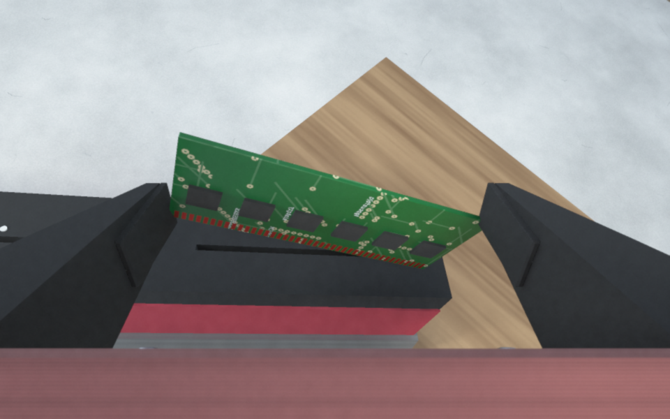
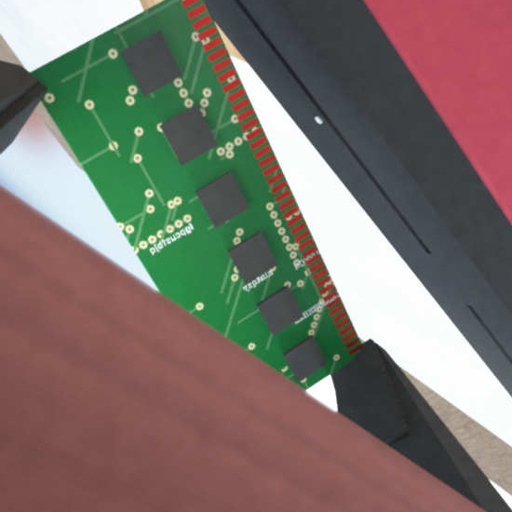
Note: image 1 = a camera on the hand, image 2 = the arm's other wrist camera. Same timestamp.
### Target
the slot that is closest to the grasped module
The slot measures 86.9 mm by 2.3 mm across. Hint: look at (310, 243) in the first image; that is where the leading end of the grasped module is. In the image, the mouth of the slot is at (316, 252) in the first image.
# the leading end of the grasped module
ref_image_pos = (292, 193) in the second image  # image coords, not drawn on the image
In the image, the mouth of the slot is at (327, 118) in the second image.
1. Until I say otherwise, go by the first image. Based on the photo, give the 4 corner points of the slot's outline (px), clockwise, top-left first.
(200, 244), (422, 253), (423, 259), (199, 250)
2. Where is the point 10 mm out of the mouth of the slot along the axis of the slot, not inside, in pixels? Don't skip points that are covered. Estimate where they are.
(320, 238)
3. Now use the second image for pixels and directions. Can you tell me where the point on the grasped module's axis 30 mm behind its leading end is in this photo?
(169, 268)
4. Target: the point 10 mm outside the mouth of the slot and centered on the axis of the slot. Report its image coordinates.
(294, 150)
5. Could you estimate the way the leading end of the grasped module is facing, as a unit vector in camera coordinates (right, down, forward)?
[0.85, -0.52, 0.11]
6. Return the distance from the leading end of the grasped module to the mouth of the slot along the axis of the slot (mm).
18.0 mm
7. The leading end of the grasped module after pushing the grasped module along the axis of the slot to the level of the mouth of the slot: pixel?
(354, 133)
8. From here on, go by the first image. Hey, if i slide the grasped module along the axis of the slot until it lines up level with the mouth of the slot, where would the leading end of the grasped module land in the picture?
(304, 268)
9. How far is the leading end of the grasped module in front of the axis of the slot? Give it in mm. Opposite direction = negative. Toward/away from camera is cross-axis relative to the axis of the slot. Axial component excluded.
7.9
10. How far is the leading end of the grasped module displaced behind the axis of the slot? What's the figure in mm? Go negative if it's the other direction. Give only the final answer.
-7.9
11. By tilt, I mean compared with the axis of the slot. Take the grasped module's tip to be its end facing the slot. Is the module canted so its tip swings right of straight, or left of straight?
Left
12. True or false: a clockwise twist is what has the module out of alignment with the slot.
True
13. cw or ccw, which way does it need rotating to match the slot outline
ccw
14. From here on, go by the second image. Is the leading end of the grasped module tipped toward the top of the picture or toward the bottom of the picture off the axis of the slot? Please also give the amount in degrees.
Down, 13 degrees
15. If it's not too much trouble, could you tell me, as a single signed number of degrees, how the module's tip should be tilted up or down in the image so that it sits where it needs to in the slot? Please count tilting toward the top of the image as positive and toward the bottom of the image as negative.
+13°
